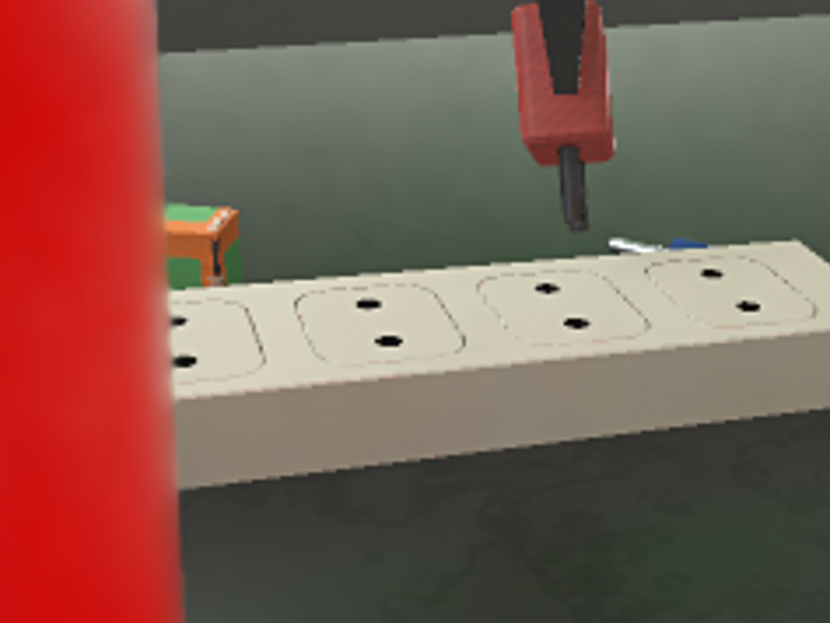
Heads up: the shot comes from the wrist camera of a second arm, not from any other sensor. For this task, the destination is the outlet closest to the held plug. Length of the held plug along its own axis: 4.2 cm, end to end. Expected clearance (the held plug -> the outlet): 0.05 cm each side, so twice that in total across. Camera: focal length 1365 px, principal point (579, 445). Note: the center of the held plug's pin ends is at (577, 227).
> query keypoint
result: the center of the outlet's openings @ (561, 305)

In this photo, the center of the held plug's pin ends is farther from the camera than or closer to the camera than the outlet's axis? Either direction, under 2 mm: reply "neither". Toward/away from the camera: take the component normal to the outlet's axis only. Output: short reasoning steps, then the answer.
Leading end at (577, 227), outlet at (561, 305)
Gap along the axis ≈ 15.7 mm
Pushed straight in, it lands at (573, 297)
Its miss has a component of 8.8 px farther from the camera
Scale that way ≈ 1.84 px/mm
Offset = 8.8 / 1.84 = 4.8 mm
Answer: Farther

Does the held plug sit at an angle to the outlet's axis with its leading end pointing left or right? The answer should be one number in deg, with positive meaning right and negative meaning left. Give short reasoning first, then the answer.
Leading end at (577, 227)
20 mm back along its center line: (569, 131)
If it were straight, that would be at (582, 133)
The difference has a component of 13.2 px left
At about 4.87 px/mm, that's 13.2 / 4.87 = 2.7 mm
Its back end leans asin(2.7 / 20) = 8° that way, so its leading end points right
Answer: 8

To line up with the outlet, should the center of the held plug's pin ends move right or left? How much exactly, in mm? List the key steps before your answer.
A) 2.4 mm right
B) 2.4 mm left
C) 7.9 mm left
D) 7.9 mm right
Leading end at (577, 227), outlet at (561, 305)
Gap along the axis ≈ 15.7 mm
Pushed straight in, it lands at (573, 297)
Its miss has a component of 11.2 px right
Scale that way ≈ 4.69 px/mm
Offset = 11.2 / 4.69 = 2.4 mm
Answer: B

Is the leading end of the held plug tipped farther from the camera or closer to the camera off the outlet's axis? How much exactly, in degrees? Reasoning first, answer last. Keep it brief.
If it were straight, the held plug would be seen about 70° from end-on
It's seen about 95° from end-on
Its back end leans 95 - 70 = 25° farther from the camera, so its leading end points closer to the camera
Answer: Closer, 25 degrees

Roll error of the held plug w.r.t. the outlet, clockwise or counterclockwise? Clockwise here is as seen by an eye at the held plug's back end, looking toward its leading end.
Clockwise

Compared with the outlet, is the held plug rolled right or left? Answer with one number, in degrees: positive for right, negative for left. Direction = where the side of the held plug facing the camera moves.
-23

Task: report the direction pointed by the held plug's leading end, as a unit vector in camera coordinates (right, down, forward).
[0.08, 0.99, 0.06]
